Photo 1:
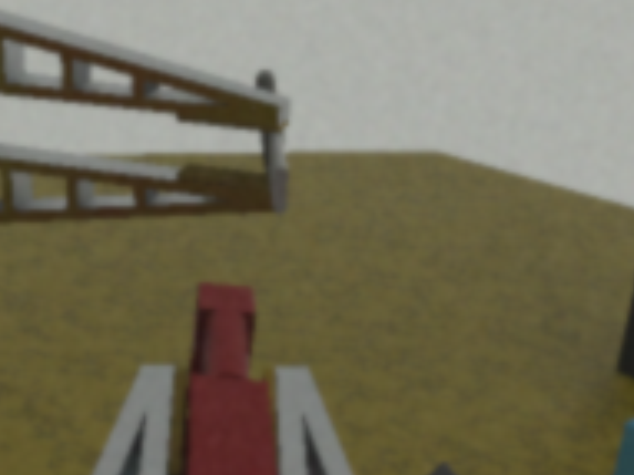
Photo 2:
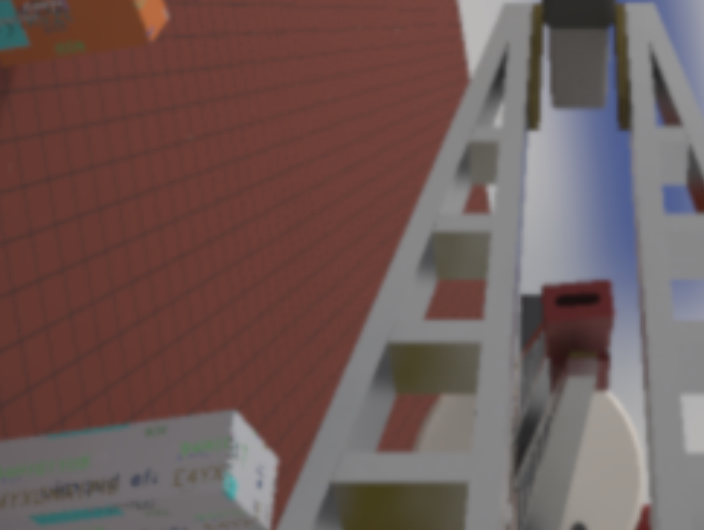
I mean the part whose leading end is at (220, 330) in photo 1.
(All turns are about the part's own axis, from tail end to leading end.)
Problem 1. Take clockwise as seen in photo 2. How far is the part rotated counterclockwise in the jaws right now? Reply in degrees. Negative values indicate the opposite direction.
+5
